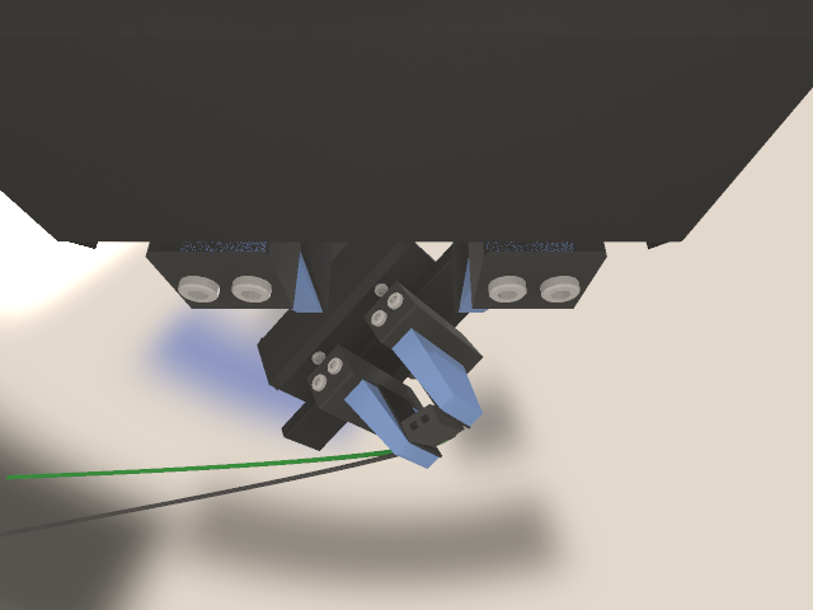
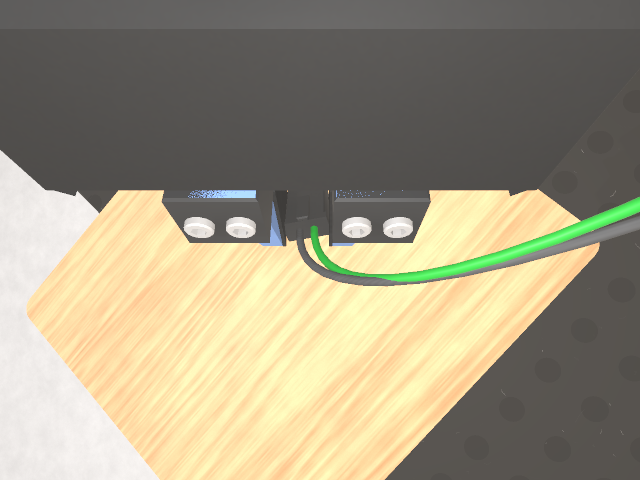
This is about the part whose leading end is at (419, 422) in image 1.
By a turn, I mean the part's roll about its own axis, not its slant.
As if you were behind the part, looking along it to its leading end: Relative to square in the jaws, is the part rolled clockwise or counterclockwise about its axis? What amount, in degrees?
14° counterclockwise
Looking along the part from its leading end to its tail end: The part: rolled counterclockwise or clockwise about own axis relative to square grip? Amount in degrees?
14° clockwise
